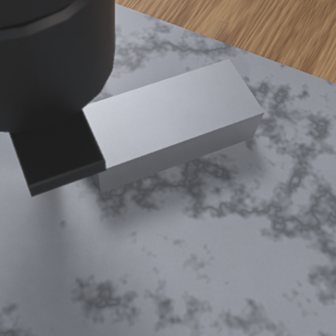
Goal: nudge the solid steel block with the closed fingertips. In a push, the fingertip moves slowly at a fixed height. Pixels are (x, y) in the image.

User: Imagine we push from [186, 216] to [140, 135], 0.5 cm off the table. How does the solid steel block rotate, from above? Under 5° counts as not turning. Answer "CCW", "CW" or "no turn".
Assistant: CW
